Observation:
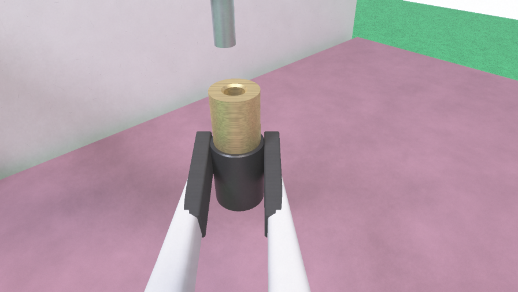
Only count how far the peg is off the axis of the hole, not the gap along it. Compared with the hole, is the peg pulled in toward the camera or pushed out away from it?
Pushed out
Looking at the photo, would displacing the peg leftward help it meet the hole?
No
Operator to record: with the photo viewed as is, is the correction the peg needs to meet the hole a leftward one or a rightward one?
Rightward
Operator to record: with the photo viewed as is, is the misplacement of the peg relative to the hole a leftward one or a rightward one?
Leftward
